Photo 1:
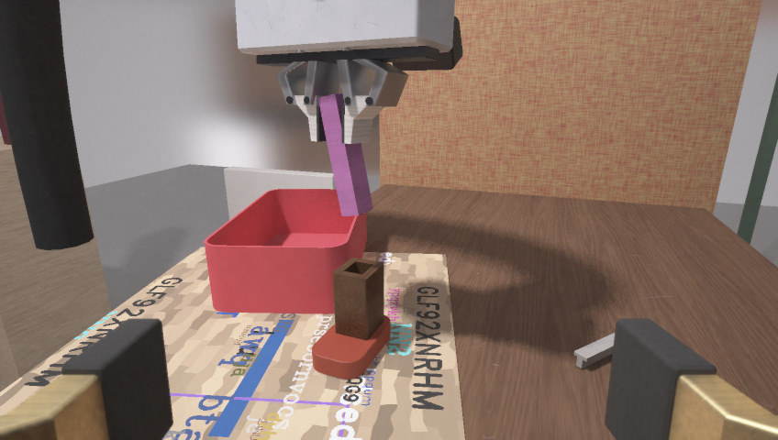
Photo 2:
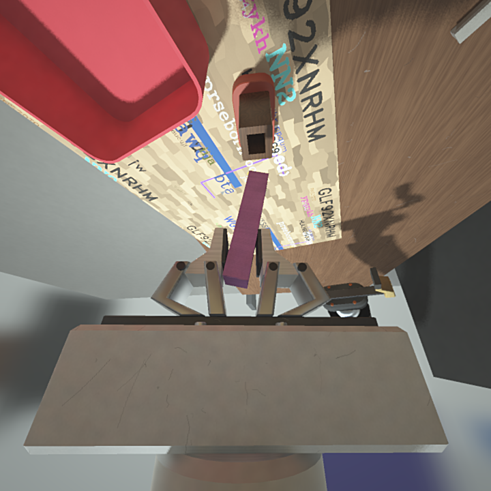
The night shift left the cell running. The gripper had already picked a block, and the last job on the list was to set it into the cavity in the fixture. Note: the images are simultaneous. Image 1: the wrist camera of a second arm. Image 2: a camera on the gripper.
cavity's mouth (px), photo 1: (358, 267)
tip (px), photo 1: (357, 212)
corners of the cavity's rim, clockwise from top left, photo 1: (343, 271), (355, 261), (373, 264), (362, 274)
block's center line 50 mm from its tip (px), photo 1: (343, 139)
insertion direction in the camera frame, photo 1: [0.00, 0.95, 0.30]
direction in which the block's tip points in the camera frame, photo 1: [0.17, 0.96, 0.21]
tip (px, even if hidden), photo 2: (258, 180)
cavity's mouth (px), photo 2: (256, 144)
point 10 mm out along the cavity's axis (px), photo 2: (256, 152)
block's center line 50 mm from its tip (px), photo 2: (245, 239)
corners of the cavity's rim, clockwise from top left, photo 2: (246, 134), (265, 132), (265, 153), (248, 154)
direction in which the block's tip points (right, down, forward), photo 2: [0.19, -0.88, 0.44]
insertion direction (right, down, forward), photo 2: [0.00, -0.89, 0.45]
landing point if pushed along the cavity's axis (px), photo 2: (256, 144)
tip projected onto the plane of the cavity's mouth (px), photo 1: (359, 267)

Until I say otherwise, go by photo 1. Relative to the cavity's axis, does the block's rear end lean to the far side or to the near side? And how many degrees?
far side, 6°

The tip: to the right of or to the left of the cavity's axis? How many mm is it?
right, 0.2 mm

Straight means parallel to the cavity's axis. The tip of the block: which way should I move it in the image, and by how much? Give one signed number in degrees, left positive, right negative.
9°

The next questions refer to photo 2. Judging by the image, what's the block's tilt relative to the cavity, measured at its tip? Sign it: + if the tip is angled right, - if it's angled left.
11°
